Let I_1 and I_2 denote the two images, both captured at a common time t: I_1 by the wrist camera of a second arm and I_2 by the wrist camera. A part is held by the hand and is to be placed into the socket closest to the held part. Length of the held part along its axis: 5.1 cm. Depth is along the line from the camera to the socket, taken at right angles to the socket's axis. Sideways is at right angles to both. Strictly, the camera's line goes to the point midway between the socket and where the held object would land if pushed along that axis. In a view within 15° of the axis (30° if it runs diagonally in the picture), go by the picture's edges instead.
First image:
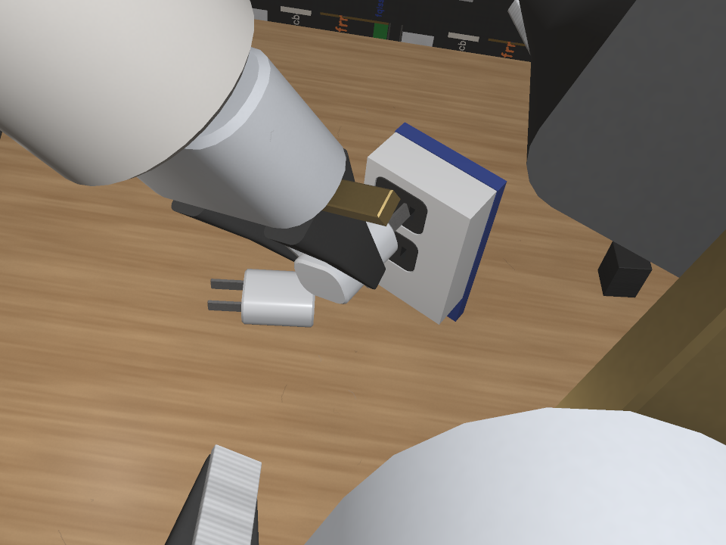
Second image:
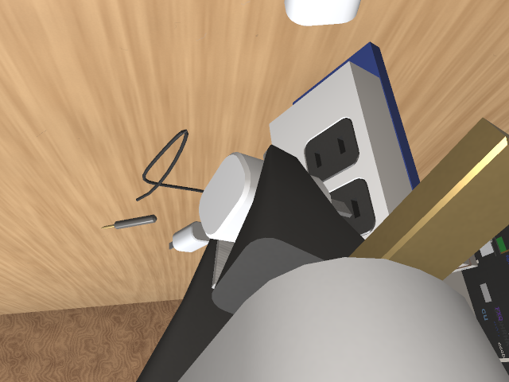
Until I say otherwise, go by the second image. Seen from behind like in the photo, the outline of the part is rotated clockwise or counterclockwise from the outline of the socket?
counterclockwise
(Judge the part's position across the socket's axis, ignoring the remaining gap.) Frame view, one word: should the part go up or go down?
up
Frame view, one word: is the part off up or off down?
down
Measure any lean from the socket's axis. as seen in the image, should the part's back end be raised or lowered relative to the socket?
it should be lowered.
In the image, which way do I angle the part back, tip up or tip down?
Tip up
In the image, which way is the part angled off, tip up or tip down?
Tip down
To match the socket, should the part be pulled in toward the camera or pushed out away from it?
Pushed out
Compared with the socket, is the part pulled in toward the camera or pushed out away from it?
Pulled in
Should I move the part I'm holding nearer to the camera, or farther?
I should move it farther.
